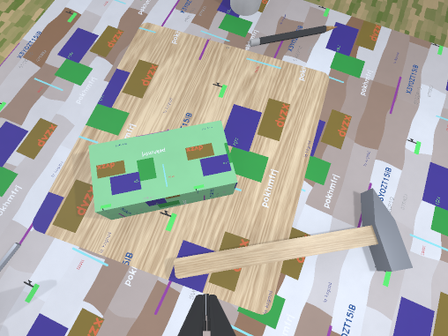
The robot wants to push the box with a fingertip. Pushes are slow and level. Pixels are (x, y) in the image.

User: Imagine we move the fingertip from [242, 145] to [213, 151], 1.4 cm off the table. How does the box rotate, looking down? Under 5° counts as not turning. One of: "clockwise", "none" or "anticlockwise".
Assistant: none
